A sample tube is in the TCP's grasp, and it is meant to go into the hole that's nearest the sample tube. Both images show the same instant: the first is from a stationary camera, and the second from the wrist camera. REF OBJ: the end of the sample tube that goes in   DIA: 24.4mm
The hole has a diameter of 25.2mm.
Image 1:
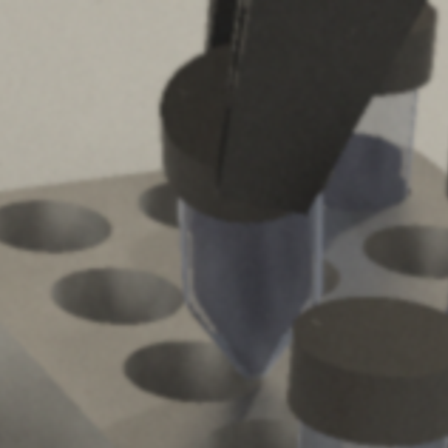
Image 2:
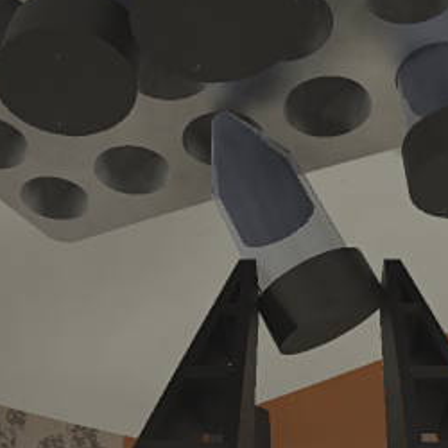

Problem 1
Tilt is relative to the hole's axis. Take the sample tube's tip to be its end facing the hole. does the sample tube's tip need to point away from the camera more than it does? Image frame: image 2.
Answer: yes
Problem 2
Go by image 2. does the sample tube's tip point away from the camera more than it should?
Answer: no
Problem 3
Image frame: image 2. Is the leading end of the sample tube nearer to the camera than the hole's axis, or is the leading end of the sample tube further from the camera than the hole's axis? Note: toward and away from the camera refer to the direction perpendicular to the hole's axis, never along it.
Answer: Nearer
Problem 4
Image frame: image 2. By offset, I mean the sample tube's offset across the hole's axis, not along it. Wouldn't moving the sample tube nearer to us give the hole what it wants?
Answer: No
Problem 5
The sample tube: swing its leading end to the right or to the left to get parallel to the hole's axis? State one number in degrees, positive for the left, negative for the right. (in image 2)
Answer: -25
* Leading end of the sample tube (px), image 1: (254, 366)
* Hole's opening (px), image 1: (192, 371)
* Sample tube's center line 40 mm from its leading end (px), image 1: (250, 218)
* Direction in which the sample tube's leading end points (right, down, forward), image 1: [0.05, 0.64, 0.77]
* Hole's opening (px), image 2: (223, 140)
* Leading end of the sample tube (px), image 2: (221, 118)
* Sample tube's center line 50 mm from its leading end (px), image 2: (300, 264)
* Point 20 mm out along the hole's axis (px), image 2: (221, 194)
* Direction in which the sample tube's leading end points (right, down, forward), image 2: [-0.46, -0.82, 0.36]
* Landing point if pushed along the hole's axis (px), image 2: (221, 115)
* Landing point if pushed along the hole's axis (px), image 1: (253, 373)
